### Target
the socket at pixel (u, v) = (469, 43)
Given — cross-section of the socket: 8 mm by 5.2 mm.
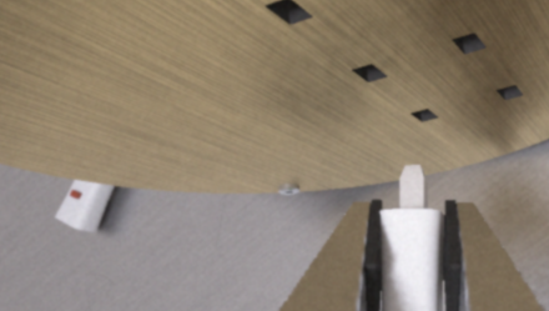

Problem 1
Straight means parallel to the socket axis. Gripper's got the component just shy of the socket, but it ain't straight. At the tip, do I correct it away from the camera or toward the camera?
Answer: Away
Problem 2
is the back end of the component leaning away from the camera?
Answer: yes
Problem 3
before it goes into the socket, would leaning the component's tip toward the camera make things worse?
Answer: yes
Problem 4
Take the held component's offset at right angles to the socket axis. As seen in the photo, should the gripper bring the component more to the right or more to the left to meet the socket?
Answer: It should bring it more to the right.
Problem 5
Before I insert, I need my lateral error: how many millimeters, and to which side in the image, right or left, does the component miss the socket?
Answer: 14 mm, left
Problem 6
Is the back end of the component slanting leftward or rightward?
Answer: It slants leftward.
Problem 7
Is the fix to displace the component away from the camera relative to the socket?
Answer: Yes
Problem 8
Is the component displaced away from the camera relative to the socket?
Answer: No
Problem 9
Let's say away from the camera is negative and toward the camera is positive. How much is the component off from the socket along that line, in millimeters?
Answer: +7 mm
